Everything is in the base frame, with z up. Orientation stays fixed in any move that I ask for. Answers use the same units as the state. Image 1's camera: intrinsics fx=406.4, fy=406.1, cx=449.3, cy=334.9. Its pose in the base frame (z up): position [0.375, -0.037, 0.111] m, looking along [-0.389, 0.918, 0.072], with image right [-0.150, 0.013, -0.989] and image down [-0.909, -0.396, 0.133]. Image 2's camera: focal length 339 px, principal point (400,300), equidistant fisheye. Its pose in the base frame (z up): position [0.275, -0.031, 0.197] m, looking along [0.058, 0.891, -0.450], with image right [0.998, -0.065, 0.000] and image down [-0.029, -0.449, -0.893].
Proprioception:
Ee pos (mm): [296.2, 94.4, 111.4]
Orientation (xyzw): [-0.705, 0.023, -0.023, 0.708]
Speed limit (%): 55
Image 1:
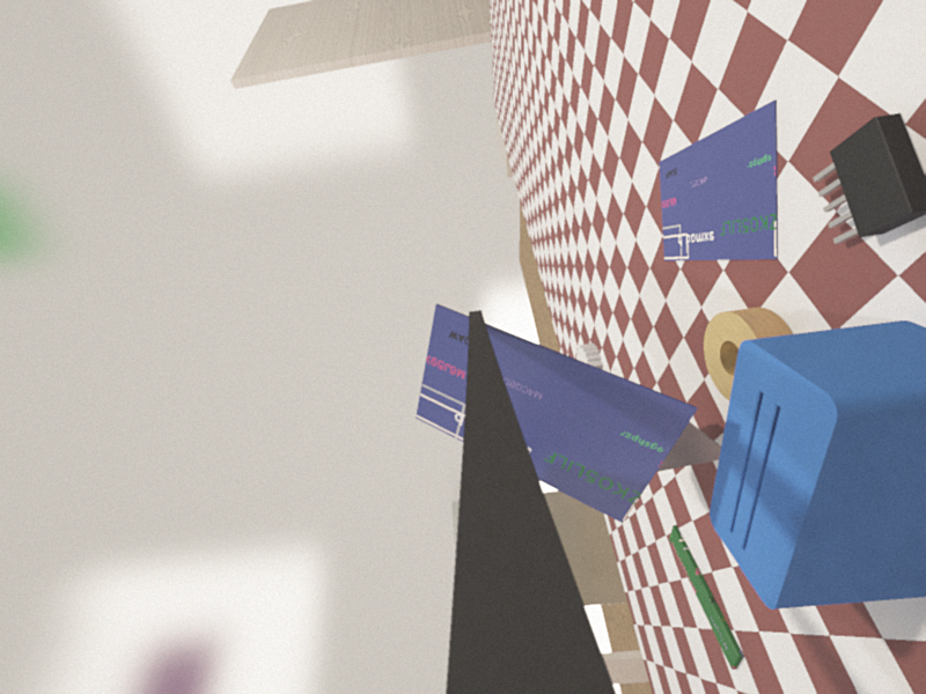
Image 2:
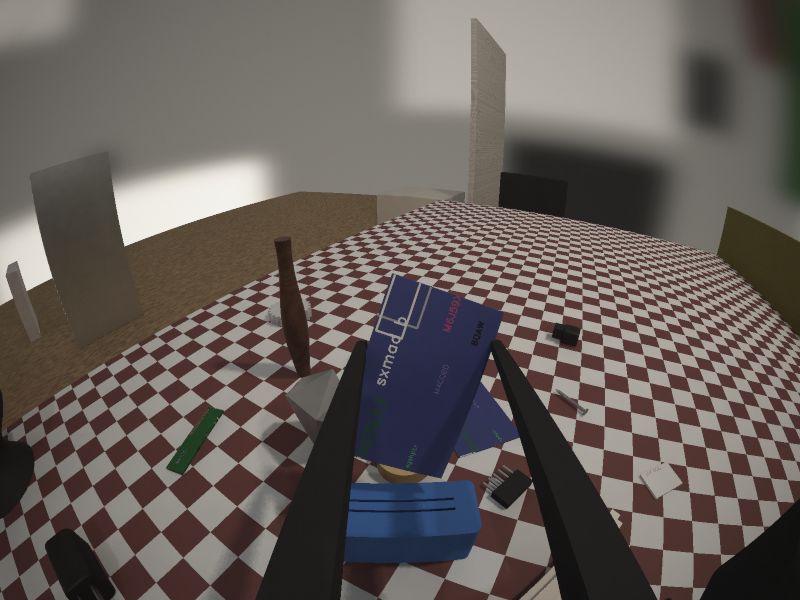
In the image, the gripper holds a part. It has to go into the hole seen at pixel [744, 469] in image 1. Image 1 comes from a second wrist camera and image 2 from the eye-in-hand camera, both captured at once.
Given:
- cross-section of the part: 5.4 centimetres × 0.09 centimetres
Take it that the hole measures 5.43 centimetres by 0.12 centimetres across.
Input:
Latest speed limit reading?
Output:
55%
